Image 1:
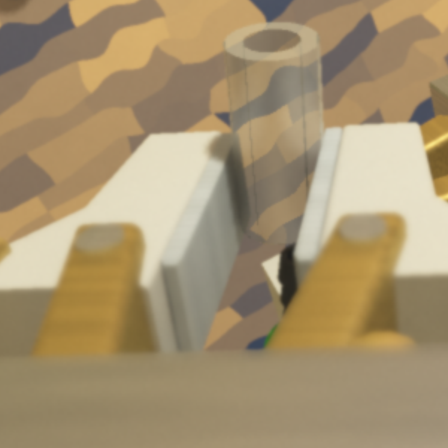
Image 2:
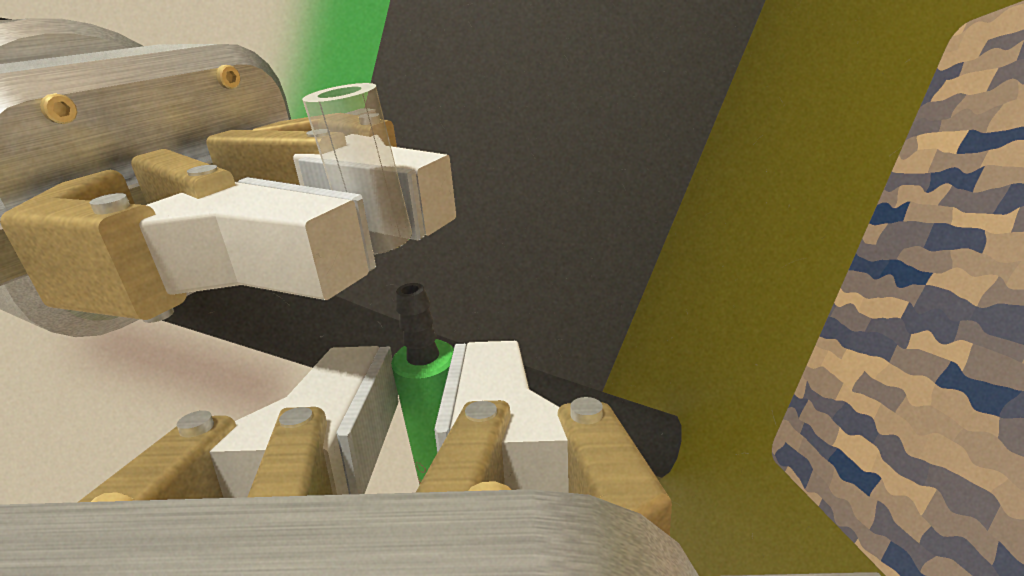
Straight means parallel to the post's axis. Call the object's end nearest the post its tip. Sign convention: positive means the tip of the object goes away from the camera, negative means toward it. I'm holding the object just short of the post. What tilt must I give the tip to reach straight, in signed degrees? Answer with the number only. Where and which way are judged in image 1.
-2

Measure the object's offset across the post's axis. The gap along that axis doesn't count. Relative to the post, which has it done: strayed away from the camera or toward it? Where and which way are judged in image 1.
toward

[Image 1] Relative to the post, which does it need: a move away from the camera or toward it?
away

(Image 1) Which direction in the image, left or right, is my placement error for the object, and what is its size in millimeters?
Left, 1 mm

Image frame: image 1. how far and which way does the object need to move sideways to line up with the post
1 mm right

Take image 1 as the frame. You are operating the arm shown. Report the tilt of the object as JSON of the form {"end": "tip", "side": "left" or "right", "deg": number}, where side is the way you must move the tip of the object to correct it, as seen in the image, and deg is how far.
{"end": "tip", "side": "right", "deg": 2}
